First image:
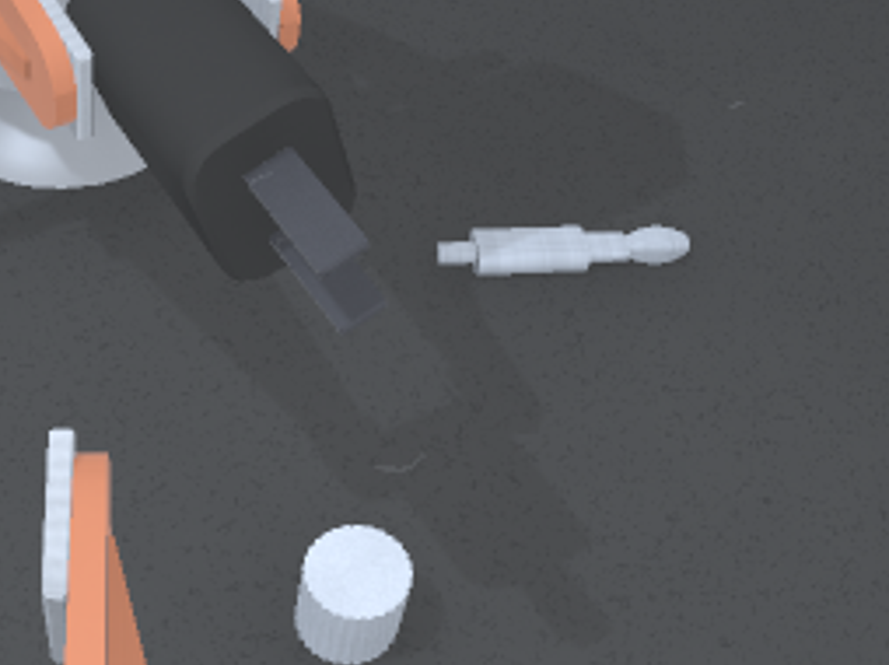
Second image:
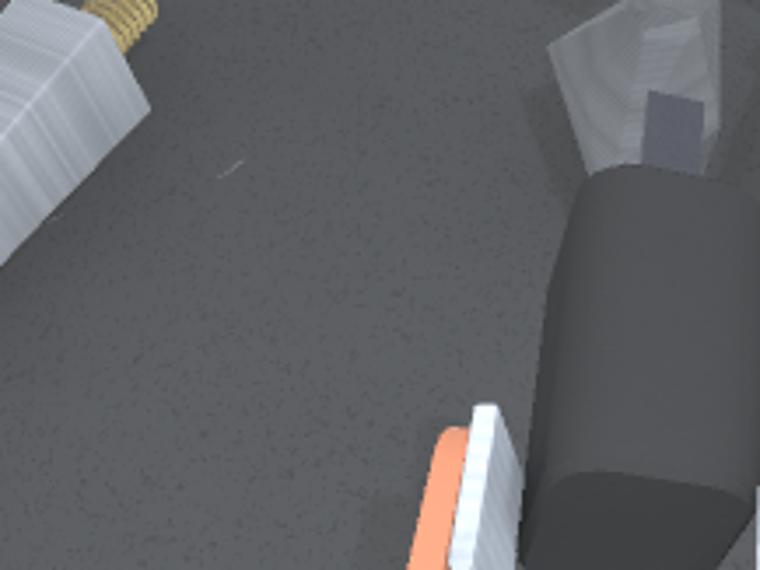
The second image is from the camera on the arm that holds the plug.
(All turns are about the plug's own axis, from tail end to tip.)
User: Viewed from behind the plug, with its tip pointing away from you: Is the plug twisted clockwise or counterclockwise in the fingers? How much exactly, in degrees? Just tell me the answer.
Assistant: clockwise, 19°
